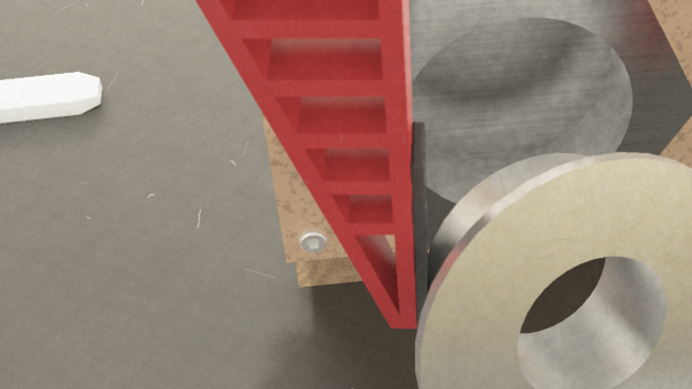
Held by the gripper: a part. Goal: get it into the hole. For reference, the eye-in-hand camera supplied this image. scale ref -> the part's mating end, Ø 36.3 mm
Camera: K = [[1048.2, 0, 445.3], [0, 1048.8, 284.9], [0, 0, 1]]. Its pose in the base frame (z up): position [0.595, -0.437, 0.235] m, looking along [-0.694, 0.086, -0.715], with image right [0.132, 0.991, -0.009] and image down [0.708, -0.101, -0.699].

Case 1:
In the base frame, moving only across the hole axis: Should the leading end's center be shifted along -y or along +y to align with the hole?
+y
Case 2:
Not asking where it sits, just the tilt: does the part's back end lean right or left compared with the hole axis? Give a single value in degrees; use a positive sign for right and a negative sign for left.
16
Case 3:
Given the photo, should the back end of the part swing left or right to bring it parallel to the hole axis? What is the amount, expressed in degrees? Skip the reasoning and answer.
16 degrees left
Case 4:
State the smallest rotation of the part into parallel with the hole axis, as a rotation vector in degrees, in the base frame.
[0, 14, -13]
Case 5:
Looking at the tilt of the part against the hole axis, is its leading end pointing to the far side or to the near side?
Far side
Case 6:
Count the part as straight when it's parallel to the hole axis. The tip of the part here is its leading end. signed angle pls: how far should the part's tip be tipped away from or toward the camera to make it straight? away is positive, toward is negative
-10°
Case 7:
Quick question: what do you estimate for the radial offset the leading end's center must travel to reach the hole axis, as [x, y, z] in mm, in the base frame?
[0.0, 0.9, 8.4]
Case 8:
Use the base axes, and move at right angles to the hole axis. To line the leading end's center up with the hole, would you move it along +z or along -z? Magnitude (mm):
8 mm +z
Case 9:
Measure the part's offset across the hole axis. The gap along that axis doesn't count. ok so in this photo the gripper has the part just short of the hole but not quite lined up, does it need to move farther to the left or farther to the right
farther to the right
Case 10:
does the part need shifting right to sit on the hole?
yes
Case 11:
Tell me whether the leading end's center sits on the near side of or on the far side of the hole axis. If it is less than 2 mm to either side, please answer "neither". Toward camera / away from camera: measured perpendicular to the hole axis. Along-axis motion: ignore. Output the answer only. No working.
Far side
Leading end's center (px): (538, 268)
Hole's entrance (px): (516, 121)
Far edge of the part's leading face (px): (570, 356)
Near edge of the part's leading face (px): (502, 168)
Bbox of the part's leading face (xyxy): [421, 153, 647, 372]
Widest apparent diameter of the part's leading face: 249 px
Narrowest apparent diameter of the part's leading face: 193 px
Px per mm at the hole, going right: 6.4
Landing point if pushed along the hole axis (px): (509, 164)
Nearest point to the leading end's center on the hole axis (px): (547, 225)
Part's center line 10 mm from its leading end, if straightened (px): (552, 319)
